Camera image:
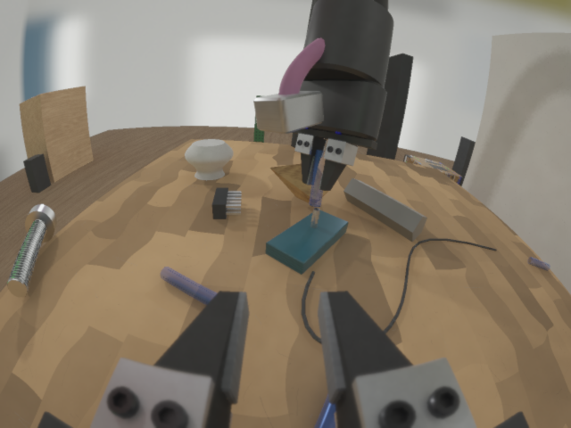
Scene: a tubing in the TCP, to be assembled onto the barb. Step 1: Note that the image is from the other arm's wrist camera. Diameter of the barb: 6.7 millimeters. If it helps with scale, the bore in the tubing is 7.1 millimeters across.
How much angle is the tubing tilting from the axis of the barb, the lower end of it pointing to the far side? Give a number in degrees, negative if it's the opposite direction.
-16
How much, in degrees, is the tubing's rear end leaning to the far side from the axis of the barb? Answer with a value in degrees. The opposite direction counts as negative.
16
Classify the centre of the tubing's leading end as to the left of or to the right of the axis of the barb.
left
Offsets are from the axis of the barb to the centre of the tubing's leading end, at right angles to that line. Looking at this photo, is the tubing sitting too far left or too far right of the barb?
It's sitting too far left.
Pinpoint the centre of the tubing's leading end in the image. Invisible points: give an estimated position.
(314, 205)
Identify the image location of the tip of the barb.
(316, 209)
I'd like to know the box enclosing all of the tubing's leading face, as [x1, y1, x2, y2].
[309, 204, 320, 207]
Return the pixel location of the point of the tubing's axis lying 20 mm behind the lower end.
(318, 183)
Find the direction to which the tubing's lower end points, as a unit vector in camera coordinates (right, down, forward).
[-0.11, 0.96, 0.24]
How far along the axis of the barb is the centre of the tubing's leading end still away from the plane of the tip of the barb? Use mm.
2 mm
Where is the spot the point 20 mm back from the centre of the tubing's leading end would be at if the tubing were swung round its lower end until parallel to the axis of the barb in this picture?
(318, 184)
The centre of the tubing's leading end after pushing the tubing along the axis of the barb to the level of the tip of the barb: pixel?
(314, 208)
